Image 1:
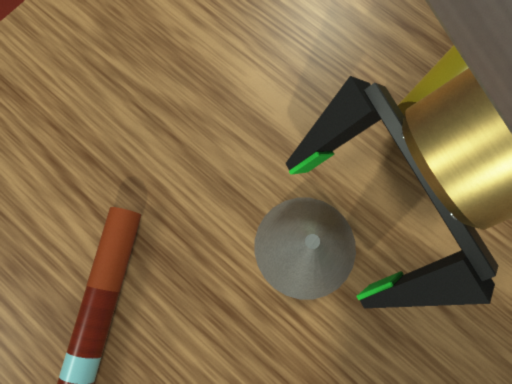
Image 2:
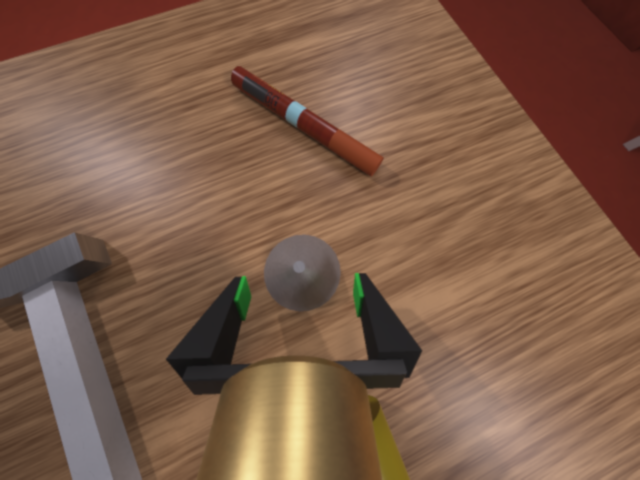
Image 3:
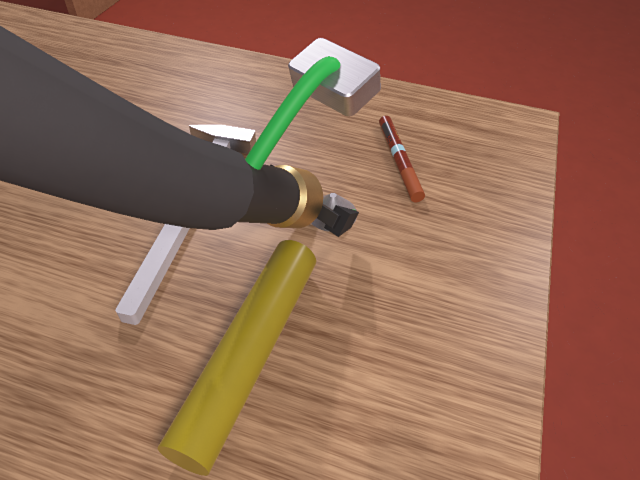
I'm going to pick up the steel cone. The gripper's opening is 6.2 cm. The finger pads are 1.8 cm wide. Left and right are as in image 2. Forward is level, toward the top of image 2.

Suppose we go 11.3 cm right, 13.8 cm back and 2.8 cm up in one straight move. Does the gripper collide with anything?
Yes.
